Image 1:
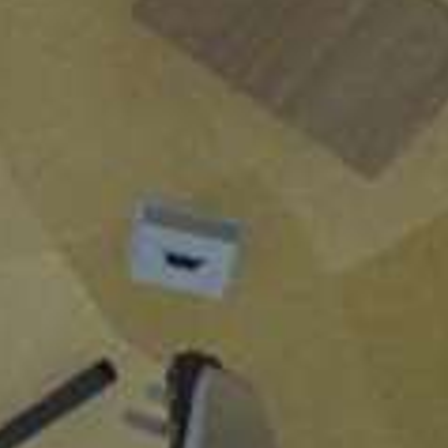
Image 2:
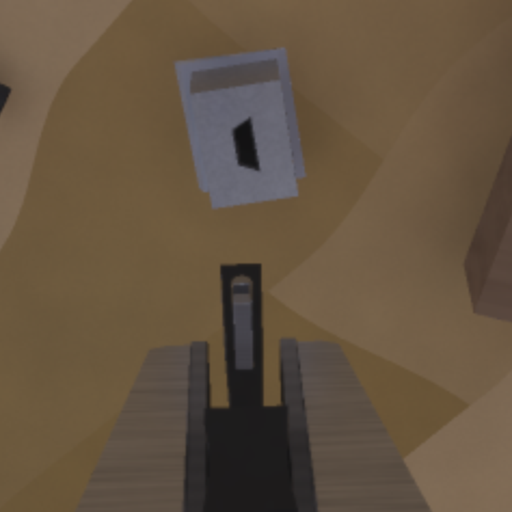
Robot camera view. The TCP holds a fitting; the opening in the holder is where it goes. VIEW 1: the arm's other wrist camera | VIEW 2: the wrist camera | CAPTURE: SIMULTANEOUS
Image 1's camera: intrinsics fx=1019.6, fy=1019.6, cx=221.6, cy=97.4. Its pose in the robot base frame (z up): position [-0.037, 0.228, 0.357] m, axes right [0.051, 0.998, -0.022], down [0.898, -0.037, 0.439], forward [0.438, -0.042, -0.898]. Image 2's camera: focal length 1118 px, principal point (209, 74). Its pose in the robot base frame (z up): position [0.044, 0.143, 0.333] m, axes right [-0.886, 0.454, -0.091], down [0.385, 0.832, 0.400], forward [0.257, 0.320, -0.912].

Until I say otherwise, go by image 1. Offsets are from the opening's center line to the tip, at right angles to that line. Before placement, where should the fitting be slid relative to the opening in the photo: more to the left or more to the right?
It should be slid more to the left.
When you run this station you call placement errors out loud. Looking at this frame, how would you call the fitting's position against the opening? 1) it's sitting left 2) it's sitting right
2
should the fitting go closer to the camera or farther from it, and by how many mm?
closer to the camera, 3.1 mm
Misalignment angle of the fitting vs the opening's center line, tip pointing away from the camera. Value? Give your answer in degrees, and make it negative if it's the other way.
0
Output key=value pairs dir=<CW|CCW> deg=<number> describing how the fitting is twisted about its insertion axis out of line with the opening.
dir=CW deg=7
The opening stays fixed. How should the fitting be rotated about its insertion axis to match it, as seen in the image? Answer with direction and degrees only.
counterclockwise 7 degrees
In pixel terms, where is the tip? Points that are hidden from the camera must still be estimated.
(201, 355)
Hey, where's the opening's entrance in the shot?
(182, 261)
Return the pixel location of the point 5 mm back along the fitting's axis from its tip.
(201, 372)
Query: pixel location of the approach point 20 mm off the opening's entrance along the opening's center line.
(178, 315)
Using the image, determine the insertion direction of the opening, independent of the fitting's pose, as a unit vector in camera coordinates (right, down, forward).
[0.00, -0.36, 0.93]
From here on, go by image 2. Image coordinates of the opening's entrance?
(245, 146)
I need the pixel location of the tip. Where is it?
(241, 279)
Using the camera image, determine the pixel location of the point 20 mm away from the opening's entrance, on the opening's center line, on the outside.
(248, 211)
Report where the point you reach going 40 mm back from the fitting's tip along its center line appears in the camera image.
(249, 505)
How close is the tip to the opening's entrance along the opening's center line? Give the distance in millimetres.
28.4 mm
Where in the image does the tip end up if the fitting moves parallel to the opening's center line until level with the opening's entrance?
(237, 177)
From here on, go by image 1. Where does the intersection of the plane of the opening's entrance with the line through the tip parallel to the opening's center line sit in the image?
(204, 275)
